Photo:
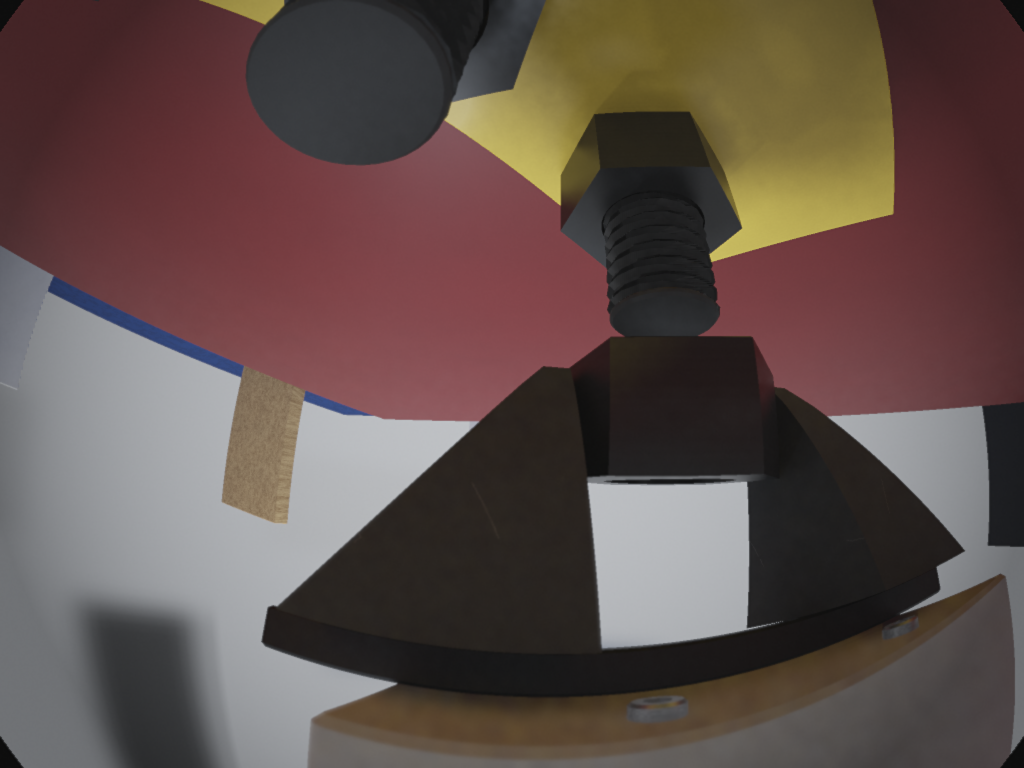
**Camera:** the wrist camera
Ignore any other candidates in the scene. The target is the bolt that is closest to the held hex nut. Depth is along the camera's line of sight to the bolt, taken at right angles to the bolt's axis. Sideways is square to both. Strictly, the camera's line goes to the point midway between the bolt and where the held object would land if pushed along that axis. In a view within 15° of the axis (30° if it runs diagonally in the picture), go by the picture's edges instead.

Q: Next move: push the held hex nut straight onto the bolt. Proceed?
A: Yes. It's lined up and straight, so slide it straight on.
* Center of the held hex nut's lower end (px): x=668, y=375
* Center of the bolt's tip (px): x=664, y=322
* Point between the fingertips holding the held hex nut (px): x=670, y=392
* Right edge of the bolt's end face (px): x=716, y=319
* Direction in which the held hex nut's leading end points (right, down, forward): [0.07, -0.96, 0.28]
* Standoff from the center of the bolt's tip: 11.4 mm
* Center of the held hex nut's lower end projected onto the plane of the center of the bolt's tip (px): x=664, y=321
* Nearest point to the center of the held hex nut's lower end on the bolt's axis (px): x=668, y=375
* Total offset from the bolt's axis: 0.3 mm
